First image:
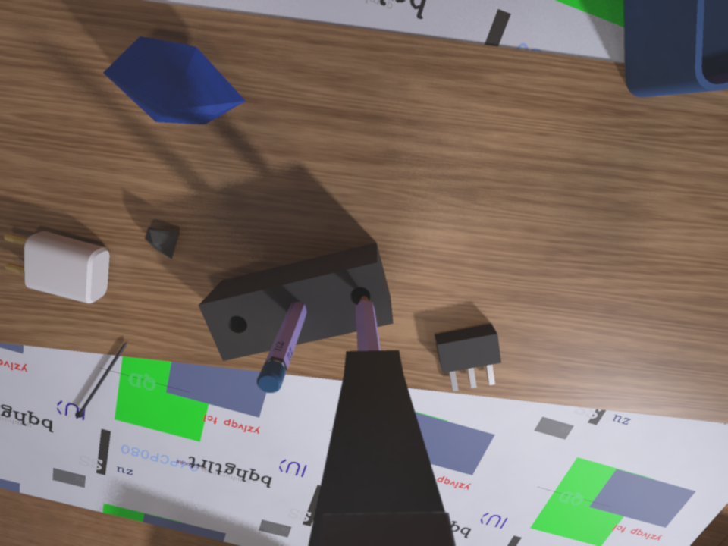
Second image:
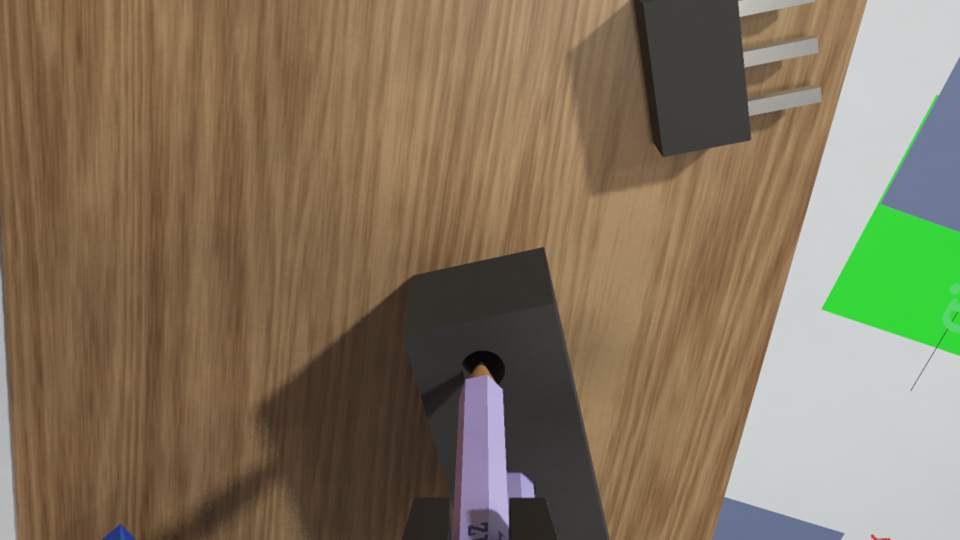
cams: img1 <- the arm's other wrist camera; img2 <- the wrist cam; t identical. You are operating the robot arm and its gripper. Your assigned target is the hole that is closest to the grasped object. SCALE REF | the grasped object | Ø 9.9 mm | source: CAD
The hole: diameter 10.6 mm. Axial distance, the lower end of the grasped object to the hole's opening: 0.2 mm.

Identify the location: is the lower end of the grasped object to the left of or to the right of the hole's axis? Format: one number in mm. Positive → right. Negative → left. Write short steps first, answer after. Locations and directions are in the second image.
Leading end at (480,363), hole at (482,370)
Gap along the axis ≈ 0.2 mm
Pushed straight in, it lands at (480,363)
Its miss has a component of 1.9 px left
Scale that way ≈ 4.2 px/mm
Offset = 1.9 / 4.2 = 0.5 mm
Answer: -0.5
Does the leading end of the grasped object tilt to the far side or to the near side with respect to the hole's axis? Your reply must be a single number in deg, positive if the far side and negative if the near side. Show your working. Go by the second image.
If it were straight, the grasped object would be seen about 28° from end-on
It's seen about 25° from end-on
Its tail end leans 28 - 25 = 3° to the near side, so its leading end points to the far side
Answer: +3
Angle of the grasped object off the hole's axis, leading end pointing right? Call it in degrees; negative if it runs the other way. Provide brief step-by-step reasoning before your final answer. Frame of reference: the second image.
Leading end at (480,363)
50 mm back along its center line: (480,475)
If it were straight, that would be at (481,489)
The difference has a component of 0.5 px left
At about 5.3 px/mm, that's 0.5 / 5.3 = 0.1 mm
Its tail end leans asin(0.1 / 50) = 0° that way
Answer: 0
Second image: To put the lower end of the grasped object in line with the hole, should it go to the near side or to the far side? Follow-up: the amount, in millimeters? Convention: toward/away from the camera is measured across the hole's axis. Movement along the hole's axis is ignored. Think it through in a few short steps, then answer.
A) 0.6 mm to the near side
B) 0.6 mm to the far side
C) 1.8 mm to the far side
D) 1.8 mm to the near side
The second image: leading end at (480,363), hole at (482,370)
The first image: leading end at (363,295), hole at (360,296)
Let g be the gap along the axis, d the offset away from the second image's camera, and s the offset to the right in the second image
s ≈ -0.5 mm
In the second image it looks -1.5 mm out along the axis: 0.48 g + 0.88 d = -1.5
In the first image it looks 1.8 mm across the axis (right is positive): -1.0 d + 0.1 s = 1.8
Solving: g = 0.3 mm, d = -1.8 mm
Answer: C
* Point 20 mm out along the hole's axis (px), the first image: (359,313)
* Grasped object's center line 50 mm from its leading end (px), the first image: (368,344)
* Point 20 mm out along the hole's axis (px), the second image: (483,414)
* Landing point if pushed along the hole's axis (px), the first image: (363,295)
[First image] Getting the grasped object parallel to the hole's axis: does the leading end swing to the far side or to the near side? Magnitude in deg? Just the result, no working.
0 degrees
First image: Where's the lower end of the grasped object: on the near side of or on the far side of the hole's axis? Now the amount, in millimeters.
Near side, 0.6 mm
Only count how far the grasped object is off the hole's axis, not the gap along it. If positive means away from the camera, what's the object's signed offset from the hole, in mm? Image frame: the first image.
-0.6 mm
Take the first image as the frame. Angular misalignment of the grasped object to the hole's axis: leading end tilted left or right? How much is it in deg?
Left, 3 degrees
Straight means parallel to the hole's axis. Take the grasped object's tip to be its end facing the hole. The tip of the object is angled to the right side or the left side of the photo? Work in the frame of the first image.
It is angled to the left side.
